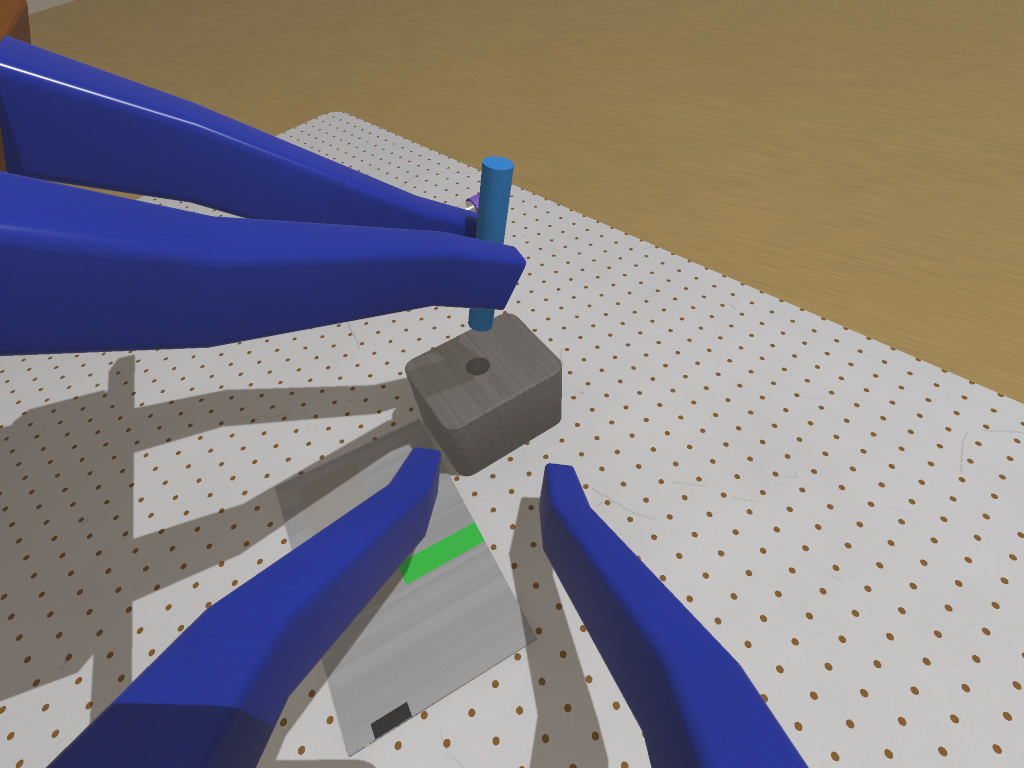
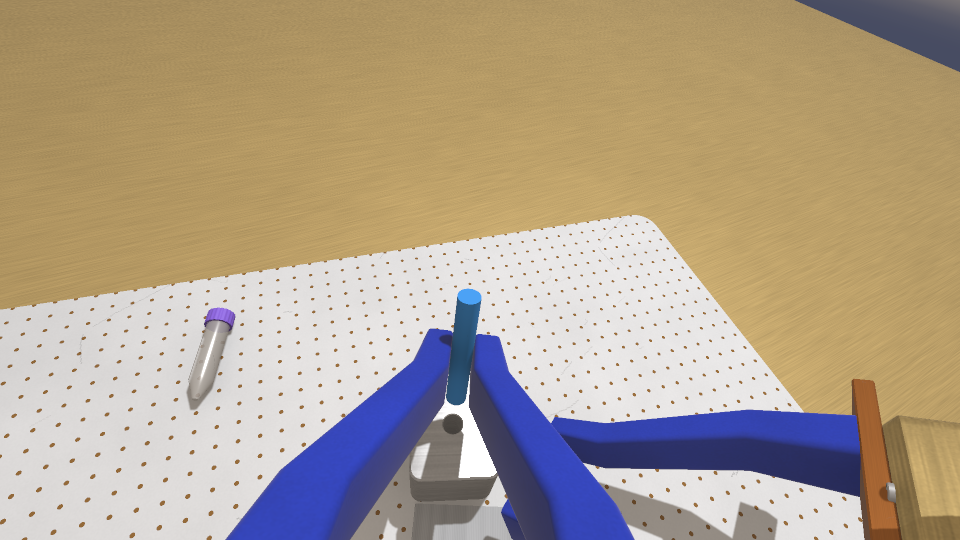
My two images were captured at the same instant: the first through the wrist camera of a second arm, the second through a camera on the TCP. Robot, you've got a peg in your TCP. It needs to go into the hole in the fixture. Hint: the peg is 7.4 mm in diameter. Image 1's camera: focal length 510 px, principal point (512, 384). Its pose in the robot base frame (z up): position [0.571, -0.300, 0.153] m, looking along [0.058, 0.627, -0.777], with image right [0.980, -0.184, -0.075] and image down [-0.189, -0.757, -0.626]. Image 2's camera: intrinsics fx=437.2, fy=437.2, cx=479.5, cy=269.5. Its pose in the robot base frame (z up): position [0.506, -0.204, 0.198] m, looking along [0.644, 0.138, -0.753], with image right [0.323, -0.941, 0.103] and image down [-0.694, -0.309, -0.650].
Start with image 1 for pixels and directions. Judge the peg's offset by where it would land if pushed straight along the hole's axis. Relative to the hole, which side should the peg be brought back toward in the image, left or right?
Left

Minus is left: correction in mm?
-3 mm

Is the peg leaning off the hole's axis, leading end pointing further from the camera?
No

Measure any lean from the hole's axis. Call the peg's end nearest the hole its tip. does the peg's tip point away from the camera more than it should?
no

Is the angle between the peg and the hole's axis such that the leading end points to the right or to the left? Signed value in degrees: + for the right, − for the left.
-12.5

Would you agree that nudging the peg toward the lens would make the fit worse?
No
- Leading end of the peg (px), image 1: (480, 323)
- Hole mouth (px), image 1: (477, 365)
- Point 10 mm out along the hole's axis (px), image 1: (473, 344)
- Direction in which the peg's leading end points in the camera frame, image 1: [-0.13, 0.69, 0.71]
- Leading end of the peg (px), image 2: (456, 396)
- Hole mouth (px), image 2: (452, 423)
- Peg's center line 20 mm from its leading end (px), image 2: (461, 359)
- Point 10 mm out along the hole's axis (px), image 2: (454, 413)
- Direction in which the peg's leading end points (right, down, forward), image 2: [-0.12, 0.80, 0.59]
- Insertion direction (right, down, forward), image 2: [-0.10, 0.65, 0.75]
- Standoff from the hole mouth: 17 mm
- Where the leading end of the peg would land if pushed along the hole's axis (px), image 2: (453, 415)
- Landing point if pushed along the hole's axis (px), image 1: (486, 361)
